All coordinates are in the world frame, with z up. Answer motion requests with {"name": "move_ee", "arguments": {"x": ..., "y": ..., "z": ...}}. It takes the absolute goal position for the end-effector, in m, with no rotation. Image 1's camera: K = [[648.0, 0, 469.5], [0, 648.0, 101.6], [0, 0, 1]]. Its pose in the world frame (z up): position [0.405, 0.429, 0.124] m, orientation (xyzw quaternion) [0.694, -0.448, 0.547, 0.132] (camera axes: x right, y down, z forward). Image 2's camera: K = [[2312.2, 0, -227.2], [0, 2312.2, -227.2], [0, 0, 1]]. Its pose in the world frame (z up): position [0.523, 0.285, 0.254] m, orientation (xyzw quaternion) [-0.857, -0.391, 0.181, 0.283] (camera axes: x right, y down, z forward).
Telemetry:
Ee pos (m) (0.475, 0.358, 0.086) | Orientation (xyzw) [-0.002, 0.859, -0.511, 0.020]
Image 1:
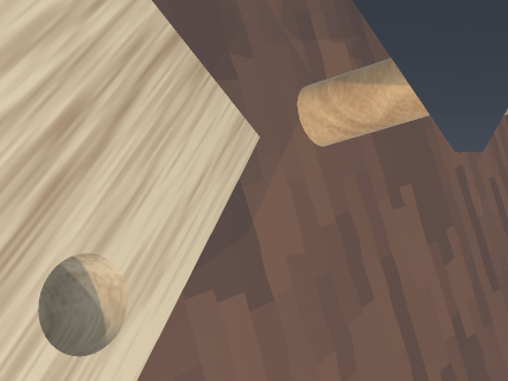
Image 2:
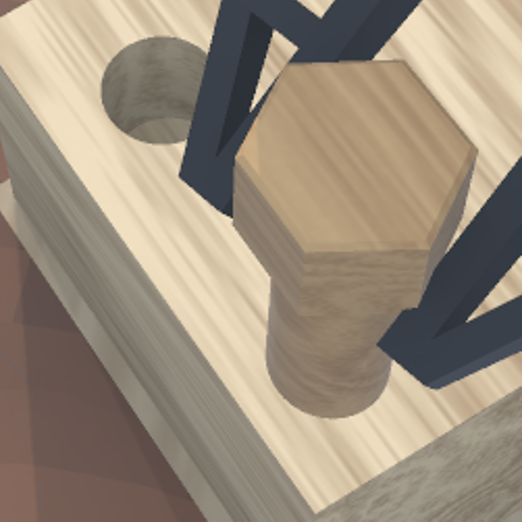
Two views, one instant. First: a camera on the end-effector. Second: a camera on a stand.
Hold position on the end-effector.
{"name": "move_ee", "arguments": {"x": 0.475, "y": 0.358, "z": 0.086}}
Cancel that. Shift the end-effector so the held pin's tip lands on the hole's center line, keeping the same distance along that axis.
{"name": "move_ee", "arguments": {"x": 0.439, "y": 0.373, "z": 0.087}}
